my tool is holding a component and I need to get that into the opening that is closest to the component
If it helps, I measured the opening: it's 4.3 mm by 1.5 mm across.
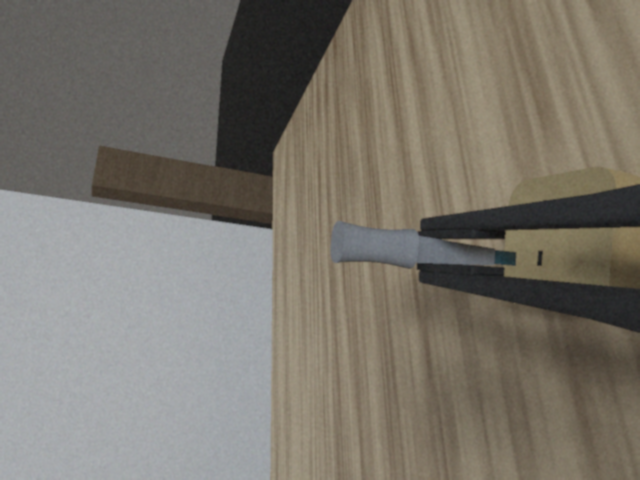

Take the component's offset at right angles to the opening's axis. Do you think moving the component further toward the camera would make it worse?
Yes
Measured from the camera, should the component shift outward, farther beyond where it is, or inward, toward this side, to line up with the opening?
Outward
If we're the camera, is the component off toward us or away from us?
toward us
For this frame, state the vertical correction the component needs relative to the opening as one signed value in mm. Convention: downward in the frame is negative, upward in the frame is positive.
+1.3 mm
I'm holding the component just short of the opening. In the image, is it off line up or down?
down
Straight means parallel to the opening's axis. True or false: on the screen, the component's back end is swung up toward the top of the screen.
False
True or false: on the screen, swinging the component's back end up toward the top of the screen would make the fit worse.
False
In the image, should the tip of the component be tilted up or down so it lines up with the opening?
down
